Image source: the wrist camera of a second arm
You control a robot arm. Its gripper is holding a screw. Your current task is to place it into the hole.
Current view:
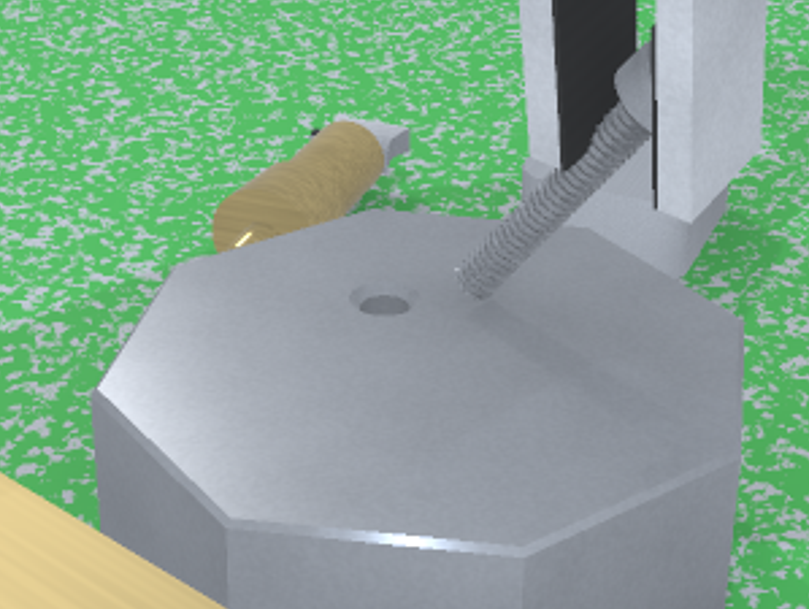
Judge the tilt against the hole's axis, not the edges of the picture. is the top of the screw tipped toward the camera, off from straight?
yes
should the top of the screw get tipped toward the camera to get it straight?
no
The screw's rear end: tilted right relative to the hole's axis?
yes
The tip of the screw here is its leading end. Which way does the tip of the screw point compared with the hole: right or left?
Left
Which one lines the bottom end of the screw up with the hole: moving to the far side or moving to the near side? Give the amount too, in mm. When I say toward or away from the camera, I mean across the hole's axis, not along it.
0.0 mm
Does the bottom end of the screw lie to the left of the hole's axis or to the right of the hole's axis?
right
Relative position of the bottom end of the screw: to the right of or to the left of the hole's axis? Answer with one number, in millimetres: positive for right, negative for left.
11.5
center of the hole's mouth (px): (384, 298)
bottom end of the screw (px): (472, 282)
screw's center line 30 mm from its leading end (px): (609, 145)
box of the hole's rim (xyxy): [360, 286, 409, 310]
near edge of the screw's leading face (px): (469, 297)
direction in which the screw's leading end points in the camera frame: [-0.61, 0.60, 0.53]
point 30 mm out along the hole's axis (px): (386, 89)
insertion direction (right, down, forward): [-0.06, 0.90, 0.43]
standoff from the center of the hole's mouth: 2.4 mm
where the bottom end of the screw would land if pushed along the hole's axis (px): (471, 299)
